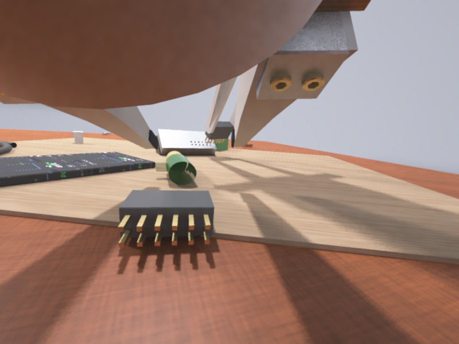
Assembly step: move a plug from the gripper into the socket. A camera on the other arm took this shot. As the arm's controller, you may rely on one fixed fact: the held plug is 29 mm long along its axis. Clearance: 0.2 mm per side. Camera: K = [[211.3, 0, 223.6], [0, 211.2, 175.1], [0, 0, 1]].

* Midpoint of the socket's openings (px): [201, 143]
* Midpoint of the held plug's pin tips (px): [213, 141]
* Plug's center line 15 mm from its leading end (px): [218, 132]
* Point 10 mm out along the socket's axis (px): [203, 137]
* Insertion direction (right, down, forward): [-0.33, 0.62, 0.71]
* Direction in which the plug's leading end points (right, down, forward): [-0.42, 0.66, 0.63]
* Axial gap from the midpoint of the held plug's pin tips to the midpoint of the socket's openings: 4.8 mm
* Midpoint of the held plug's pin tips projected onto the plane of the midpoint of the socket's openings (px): [212, 144]
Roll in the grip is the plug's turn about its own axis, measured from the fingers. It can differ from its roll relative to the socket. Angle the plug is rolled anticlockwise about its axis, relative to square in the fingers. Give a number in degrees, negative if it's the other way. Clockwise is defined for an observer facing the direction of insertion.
0
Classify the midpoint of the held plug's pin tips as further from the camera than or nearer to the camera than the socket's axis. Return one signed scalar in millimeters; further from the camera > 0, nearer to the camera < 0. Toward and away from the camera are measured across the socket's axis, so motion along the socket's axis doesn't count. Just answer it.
6.7
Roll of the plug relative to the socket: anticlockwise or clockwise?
Anticlockwise
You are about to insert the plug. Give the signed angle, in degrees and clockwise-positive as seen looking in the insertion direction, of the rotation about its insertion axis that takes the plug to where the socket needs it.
+14°
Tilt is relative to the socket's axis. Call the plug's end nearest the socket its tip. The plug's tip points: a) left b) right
a
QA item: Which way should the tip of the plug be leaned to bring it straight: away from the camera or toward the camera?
The tip should be leaned 6° away from the camera.
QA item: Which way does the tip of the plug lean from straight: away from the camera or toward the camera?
The tip leans 6° toward the camera.
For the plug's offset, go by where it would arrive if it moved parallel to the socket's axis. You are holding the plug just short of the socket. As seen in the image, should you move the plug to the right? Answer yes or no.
No
